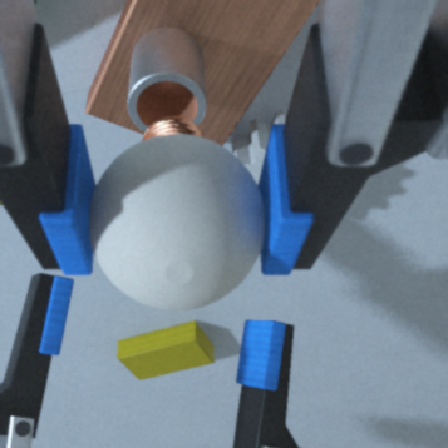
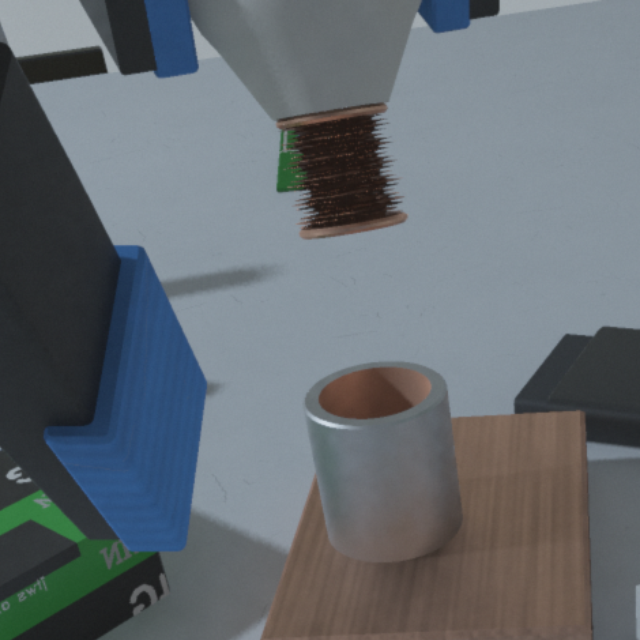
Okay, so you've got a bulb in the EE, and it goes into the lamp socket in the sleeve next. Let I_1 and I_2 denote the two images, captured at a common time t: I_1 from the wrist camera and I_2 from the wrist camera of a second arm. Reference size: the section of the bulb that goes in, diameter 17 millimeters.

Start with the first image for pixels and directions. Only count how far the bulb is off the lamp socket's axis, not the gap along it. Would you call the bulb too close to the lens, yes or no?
Yes
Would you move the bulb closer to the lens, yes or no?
No
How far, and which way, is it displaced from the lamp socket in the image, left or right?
2.0 mm right
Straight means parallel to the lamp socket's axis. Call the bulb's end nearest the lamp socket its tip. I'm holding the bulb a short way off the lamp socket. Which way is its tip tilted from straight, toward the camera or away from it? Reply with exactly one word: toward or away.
away
